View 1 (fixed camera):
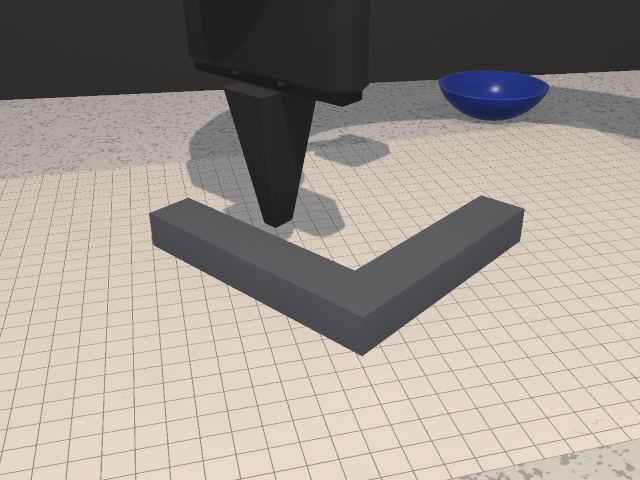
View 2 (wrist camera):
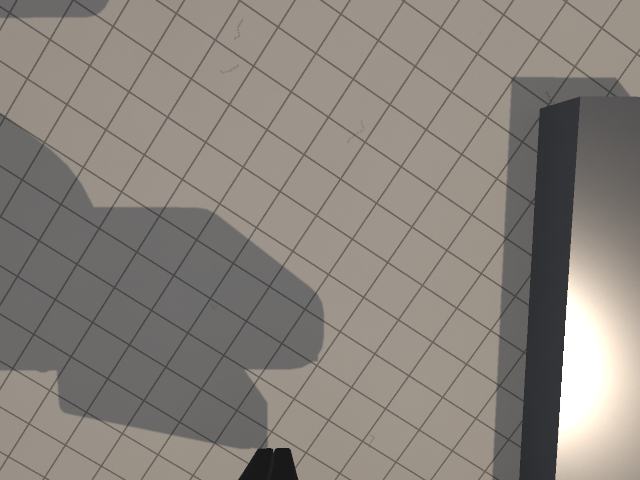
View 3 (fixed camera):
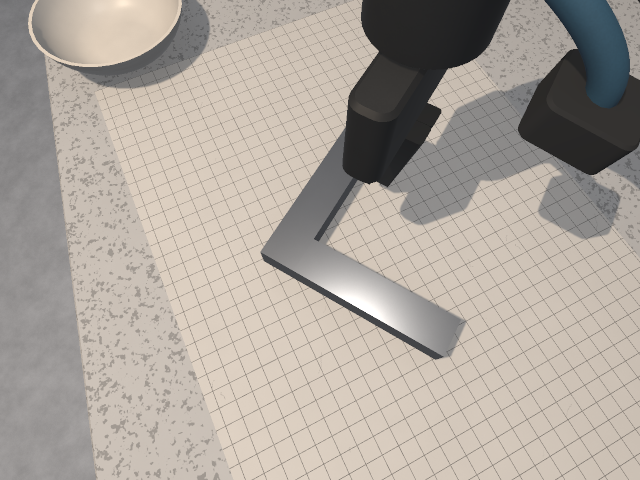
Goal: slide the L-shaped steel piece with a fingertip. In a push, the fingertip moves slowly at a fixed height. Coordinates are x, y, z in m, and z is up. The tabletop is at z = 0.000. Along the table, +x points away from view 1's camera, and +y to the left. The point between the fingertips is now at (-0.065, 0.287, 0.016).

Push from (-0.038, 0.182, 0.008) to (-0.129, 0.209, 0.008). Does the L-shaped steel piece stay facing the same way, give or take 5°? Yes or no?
No
